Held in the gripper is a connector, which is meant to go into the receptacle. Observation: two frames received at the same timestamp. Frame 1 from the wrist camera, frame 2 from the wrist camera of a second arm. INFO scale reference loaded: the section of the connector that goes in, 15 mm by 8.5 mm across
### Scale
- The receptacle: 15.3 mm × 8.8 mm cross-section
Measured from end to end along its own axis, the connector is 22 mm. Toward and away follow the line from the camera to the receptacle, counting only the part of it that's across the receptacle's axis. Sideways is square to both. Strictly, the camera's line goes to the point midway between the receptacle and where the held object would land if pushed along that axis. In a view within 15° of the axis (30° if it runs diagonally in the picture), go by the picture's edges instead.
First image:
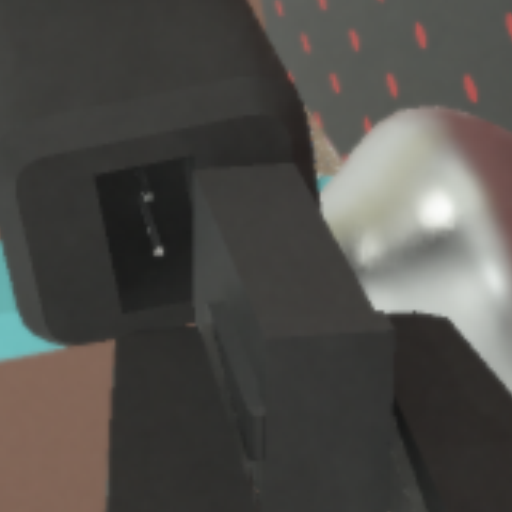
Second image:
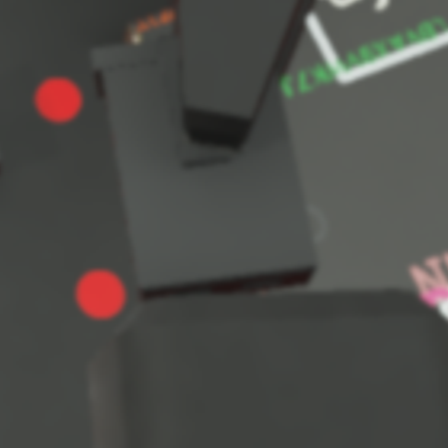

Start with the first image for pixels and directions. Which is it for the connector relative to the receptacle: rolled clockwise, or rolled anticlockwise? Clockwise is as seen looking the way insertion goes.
Clockwise
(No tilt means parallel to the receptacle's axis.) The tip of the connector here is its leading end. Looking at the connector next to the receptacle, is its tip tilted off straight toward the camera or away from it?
Its tip is tilted off away from the camera.
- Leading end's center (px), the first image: x=242, y=241
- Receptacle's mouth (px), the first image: x=157, y=236
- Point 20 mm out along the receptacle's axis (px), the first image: x=217, y=416
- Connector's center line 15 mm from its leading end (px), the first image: x=298, y=365
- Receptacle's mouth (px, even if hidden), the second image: x=256, y=315
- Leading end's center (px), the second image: x=227, y=288
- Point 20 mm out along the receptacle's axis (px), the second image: x=225, y=80
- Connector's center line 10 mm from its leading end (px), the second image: x=205, y=175
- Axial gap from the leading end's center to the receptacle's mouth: 3.4 mm
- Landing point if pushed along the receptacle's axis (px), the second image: x=232, y=328
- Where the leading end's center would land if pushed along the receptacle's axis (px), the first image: x=231, y=215
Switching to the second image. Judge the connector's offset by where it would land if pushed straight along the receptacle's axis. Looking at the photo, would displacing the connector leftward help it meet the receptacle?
No
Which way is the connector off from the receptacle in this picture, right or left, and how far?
Left, 2.1 mm
